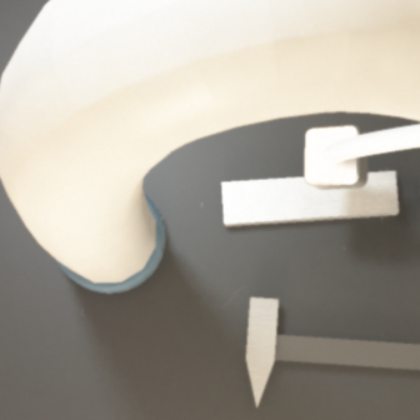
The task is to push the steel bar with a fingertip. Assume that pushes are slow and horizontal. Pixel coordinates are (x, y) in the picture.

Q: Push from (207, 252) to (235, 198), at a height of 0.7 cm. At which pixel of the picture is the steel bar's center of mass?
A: (309, 198)

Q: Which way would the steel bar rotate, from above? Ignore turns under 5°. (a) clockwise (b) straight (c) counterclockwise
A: a
